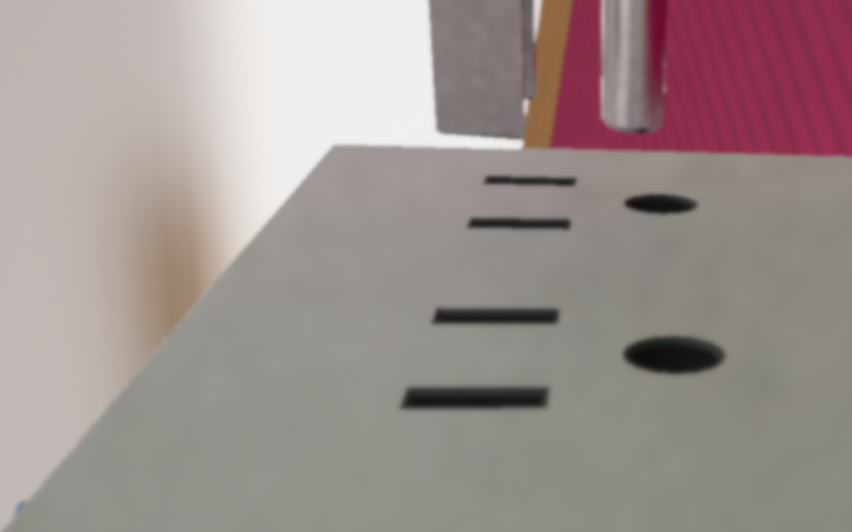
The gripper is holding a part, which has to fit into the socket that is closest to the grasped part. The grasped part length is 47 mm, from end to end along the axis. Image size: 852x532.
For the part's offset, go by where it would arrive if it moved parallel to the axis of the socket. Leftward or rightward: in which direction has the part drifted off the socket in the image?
Leftward
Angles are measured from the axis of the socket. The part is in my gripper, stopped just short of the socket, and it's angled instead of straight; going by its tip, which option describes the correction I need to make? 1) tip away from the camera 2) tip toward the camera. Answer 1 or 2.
2
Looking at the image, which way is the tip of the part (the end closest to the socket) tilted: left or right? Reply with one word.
left
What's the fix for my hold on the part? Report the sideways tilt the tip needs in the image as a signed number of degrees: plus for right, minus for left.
3°
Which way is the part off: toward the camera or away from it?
Toward the camera, 1.6 mm.
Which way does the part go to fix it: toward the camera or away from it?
Away from the camera, 1.6 mm.
